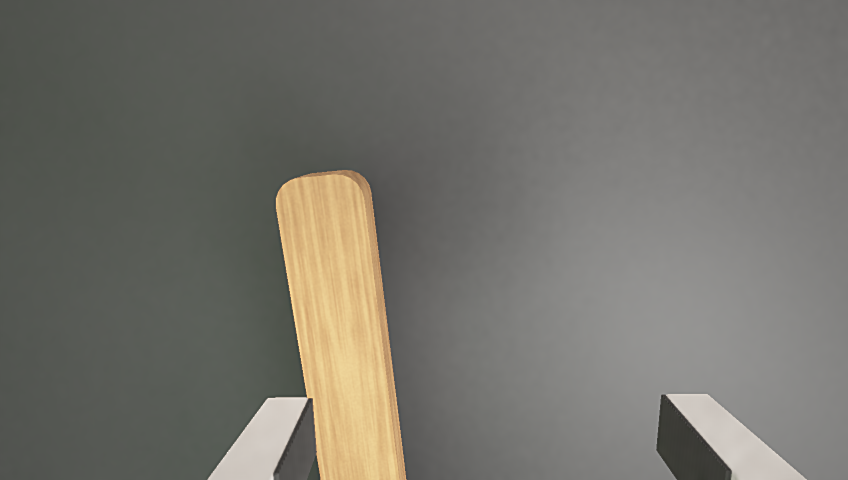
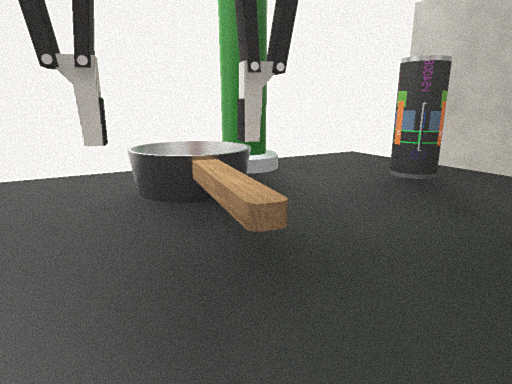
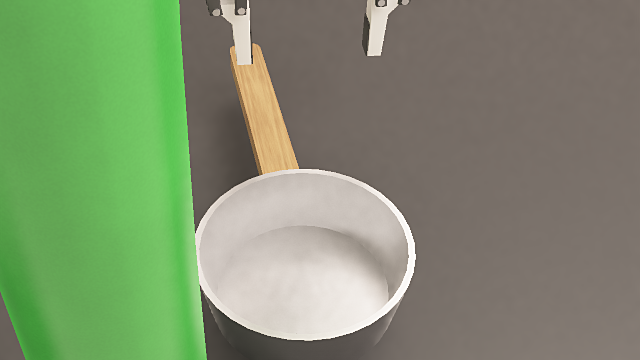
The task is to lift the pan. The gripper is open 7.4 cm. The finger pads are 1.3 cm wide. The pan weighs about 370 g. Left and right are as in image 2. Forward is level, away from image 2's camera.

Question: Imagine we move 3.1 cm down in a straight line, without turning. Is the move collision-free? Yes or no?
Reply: No
